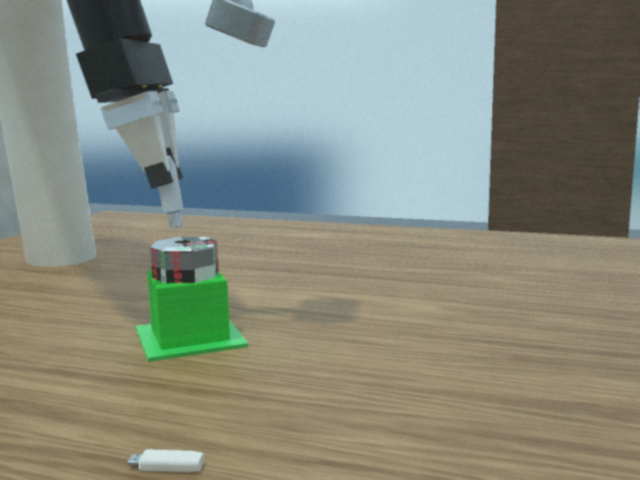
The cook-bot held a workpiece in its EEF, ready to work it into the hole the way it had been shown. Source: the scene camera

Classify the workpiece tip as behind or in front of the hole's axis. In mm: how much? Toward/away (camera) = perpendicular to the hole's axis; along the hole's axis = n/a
Hard to tell from this view: somewhere between 0 mm and 15 mm behind. A closer look or another angle would help.
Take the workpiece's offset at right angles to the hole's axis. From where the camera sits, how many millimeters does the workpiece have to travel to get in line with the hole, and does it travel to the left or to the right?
4 mm, to the right
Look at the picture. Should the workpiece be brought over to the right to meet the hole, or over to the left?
right
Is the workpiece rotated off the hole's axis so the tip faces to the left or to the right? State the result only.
right
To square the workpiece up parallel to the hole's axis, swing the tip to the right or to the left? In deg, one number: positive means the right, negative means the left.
-7
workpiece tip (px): x=176, y=227
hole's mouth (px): x=183, y=241
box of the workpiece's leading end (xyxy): [171, 226, 181, 228]
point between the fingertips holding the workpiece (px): x=167, y=183
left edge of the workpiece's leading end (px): x=171, y=228
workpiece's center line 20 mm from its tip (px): x=171, y=202
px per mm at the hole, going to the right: 1.3
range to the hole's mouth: 55.8 cm
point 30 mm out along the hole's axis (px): x=180, y=203
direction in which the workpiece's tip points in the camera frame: [0.14, 0.97, 0.20]
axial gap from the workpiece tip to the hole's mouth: 10 mm
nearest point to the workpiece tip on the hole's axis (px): x=182, y=229
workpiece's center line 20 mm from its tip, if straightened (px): x=174, y=202
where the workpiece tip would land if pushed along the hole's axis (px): x=177, y=240
